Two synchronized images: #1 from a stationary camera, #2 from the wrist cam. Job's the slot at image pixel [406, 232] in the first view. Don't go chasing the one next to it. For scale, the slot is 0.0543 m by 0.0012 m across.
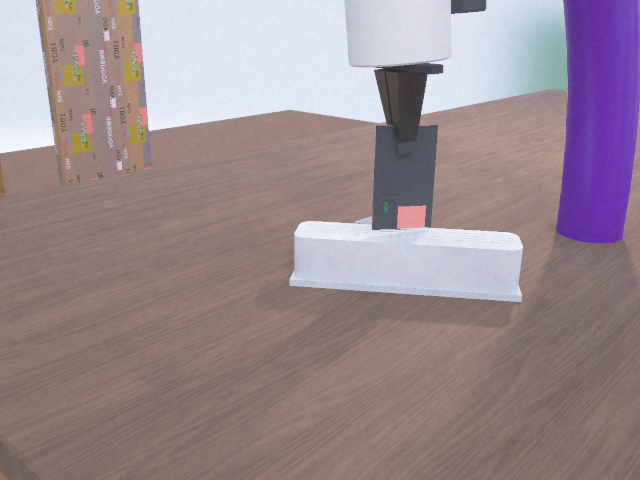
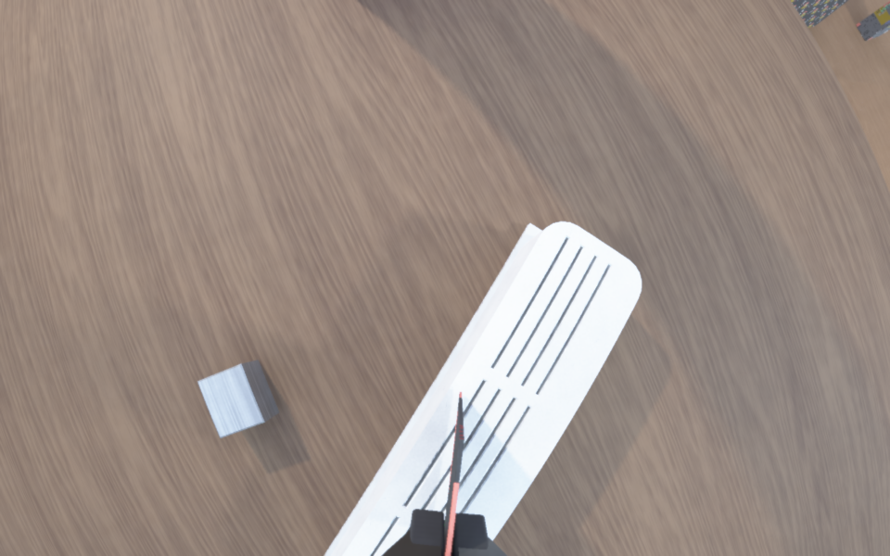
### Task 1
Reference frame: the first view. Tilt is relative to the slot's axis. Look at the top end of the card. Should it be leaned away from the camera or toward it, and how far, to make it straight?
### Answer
Toward the camera, 5 degrees

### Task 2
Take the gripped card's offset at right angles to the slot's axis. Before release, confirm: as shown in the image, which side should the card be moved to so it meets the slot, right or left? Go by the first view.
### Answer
Right

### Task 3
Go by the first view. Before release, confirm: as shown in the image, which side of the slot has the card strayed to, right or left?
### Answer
Left
